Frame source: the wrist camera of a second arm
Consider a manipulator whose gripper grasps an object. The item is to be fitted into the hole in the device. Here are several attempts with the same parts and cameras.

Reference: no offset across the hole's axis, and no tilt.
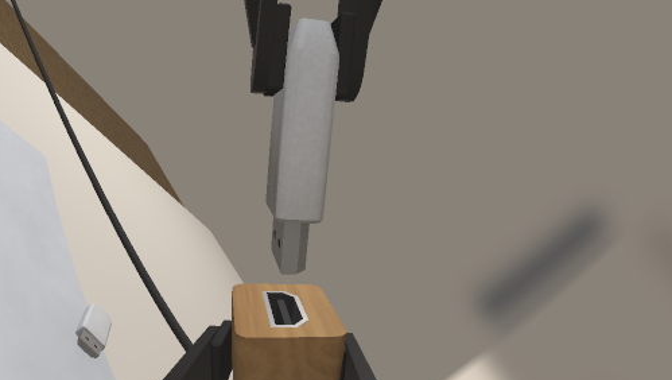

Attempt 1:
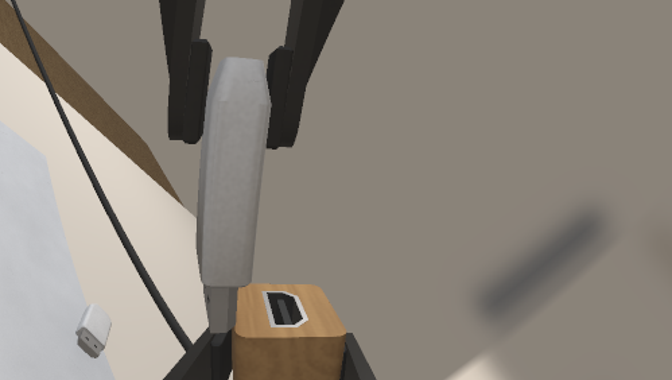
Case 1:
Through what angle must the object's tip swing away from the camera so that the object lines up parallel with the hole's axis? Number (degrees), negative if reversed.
-6
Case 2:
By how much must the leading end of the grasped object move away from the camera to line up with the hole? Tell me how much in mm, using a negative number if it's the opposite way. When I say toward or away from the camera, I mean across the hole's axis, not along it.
4.7
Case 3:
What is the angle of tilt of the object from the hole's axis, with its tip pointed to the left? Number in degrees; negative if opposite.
3
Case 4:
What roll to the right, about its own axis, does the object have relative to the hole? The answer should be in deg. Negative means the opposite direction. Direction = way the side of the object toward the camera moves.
7
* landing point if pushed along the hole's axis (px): [219, 316]

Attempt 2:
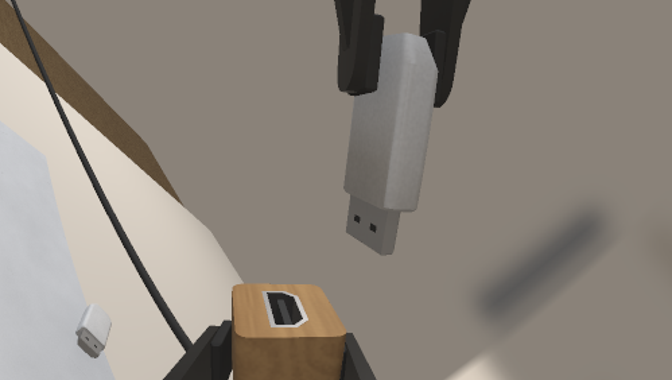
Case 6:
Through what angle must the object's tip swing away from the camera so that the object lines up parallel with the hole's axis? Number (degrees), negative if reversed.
-4
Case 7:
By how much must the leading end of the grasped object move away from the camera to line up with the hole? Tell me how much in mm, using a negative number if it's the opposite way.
-11.4
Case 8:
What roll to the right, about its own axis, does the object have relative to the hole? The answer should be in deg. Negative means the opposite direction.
13
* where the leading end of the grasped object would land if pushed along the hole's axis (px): [363, 294]

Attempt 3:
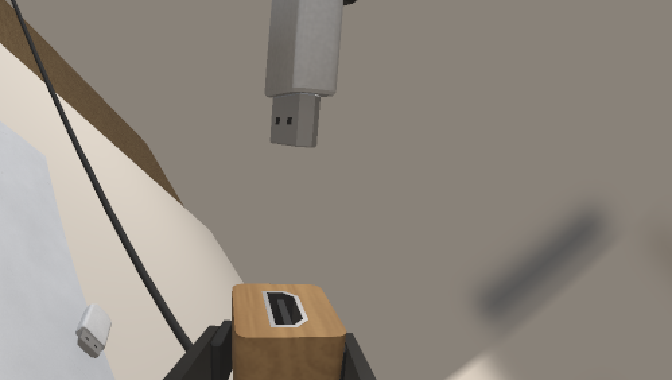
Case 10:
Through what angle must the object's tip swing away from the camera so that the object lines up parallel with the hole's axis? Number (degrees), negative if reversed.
-1
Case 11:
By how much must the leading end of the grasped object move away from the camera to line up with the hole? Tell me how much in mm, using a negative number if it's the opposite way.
-4.2
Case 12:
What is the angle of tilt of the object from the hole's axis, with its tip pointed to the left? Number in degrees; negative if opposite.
-1
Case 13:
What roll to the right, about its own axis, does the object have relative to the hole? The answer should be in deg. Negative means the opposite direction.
11
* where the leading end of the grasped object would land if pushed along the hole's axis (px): [282, 298]

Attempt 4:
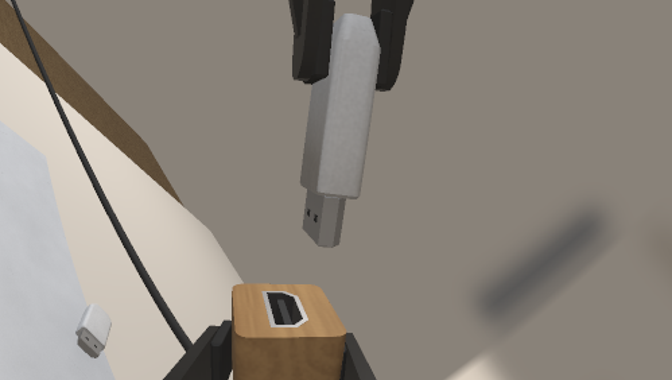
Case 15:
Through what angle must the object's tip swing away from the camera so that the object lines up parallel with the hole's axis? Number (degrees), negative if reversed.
1
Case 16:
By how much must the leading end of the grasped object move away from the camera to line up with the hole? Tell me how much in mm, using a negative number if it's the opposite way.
-5.3
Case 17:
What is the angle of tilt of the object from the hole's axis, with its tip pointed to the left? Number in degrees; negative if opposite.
2
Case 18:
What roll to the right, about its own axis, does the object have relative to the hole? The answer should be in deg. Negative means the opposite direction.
0
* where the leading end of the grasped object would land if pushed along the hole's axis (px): [314, 299]

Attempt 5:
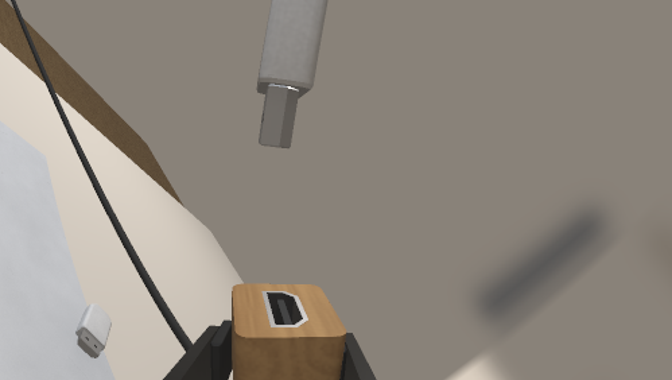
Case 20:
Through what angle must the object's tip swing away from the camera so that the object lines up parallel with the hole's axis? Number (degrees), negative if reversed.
0
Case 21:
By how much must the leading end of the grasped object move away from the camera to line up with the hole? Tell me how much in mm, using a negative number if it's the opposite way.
4.4
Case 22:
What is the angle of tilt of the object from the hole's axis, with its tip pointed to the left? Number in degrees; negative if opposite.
4
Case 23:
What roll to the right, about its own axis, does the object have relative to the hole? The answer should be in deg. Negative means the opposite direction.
-3
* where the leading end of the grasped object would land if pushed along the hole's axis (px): [262, 316]

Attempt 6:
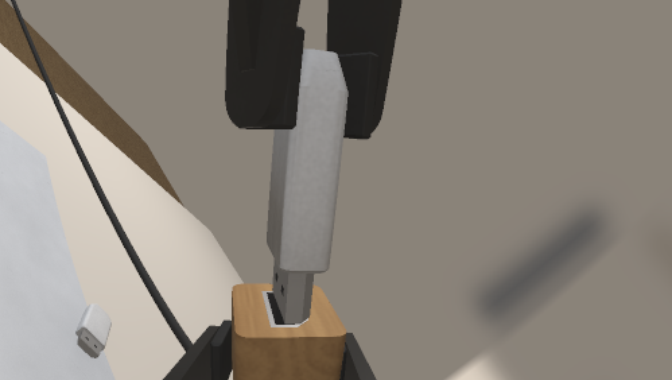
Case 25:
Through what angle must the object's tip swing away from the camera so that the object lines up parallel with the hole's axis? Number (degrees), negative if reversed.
0
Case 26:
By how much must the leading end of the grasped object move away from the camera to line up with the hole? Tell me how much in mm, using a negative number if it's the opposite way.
5.5
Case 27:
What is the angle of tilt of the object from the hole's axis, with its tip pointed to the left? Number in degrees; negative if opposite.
0
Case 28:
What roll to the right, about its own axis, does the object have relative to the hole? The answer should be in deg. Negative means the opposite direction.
2
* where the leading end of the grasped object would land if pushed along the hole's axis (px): [289, 320]
